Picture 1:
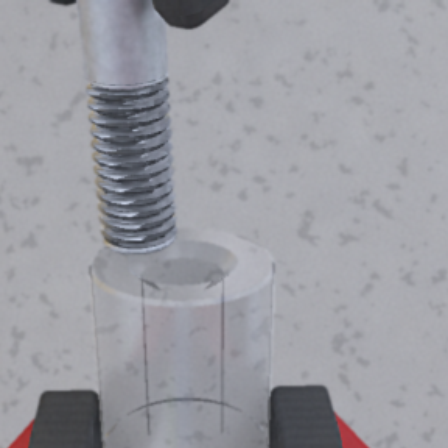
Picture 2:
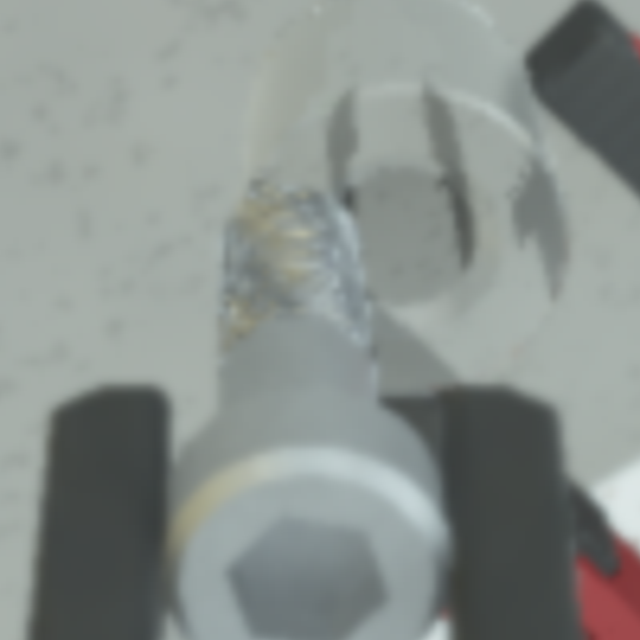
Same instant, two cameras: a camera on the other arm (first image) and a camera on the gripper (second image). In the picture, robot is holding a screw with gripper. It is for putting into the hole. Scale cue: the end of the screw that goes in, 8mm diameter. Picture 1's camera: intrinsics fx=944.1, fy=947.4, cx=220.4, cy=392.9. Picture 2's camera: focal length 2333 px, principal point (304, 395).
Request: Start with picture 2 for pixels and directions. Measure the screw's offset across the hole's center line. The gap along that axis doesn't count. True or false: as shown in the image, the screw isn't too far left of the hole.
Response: False

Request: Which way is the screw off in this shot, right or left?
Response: It's off to the left.

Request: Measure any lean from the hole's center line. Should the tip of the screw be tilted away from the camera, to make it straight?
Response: Yes

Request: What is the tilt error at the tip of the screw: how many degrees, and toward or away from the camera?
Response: 4° toward the camera

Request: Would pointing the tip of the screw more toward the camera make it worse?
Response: Yes
